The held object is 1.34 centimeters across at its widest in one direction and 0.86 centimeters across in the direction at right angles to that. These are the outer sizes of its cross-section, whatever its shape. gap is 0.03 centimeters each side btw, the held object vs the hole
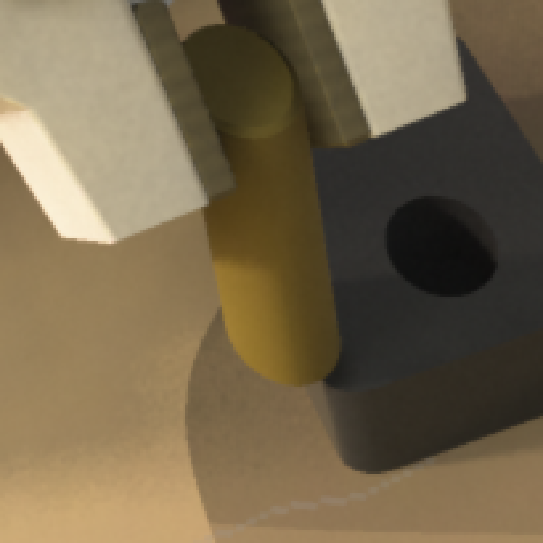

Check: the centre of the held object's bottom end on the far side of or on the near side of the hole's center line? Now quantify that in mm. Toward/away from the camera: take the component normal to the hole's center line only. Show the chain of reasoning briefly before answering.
Tip at (282, 334), hole at (441, 245)
Gap along the axis ≈ 0.8 mm
Pushed straight in, it lands at (284, 341)
Its miss has a component of 60.2 px to the near side
Scale that way ≈ 7.82 px/mm
Offset = 60.2 / 7.82 = 7.7 mm
Final answer: near side, 7.7 mm
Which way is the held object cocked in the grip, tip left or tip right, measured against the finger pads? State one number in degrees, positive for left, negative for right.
0
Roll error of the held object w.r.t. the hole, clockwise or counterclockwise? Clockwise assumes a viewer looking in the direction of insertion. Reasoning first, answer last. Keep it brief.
Across its tip, its midline runs from (242, 351) to (323, 317)
Matched to the hole, that would run from (240, 347) to (324, 320)
So it's rolled about 6° counterclockwise
Final answer: counterclockwise
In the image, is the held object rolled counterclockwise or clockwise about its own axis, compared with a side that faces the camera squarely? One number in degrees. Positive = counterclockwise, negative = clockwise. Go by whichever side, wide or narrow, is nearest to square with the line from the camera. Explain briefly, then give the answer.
Across its tip, its midline runs from (242, 351) to (323, 317)
Square to the camera, that would run from (238, 341) to (326, 326)
So it's rolled about 17° counterclockwise
Final answer: 17
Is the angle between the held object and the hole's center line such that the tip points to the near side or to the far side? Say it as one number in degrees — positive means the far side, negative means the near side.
6
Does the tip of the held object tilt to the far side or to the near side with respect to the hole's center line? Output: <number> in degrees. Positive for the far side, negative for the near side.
6
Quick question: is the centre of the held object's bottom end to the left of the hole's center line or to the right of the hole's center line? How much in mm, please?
left, 14.7 mm
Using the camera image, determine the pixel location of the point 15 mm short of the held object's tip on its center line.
(260, 207)
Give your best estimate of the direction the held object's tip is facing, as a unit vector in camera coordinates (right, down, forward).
[0.04, 0.61, 0.79]
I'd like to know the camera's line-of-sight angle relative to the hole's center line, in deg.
50°
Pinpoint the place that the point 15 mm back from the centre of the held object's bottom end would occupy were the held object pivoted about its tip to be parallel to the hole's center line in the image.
(247, 196)
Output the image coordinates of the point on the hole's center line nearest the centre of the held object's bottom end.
(440, 238)
